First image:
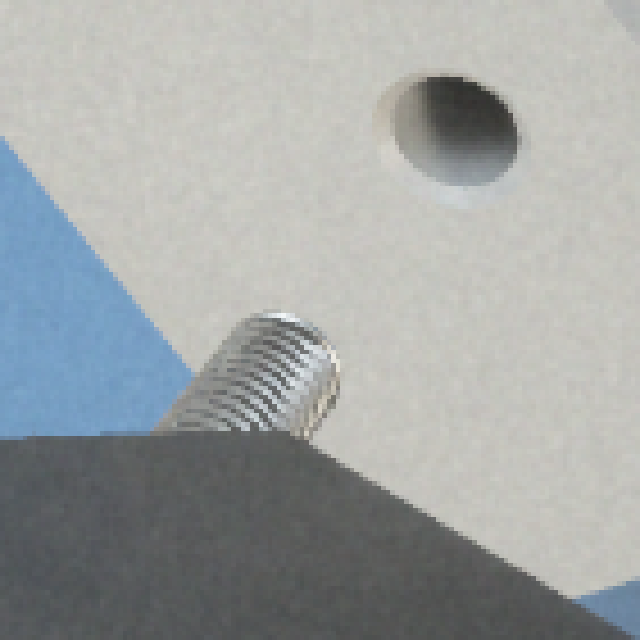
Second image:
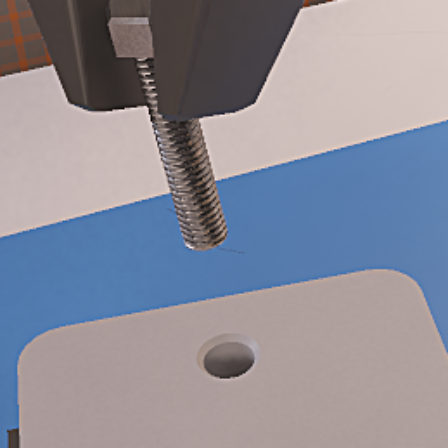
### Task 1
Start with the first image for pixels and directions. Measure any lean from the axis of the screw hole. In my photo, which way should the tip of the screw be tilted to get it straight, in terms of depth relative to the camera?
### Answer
Toward the camera

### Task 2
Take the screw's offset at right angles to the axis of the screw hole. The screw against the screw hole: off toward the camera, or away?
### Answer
away

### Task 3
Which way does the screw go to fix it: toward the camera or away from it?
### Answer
Toward the camera, 1.0 mm.

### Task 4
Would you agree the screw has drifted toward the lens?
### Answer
No

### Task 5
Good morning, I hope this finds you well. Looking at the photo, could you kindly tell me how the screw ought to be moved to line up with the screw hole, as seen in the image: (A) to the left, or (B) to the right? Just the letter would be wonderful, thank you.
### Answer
B

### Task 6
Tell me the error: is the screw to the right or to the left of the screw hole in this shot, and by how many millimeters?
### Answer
To the left, 1.5 millimeters
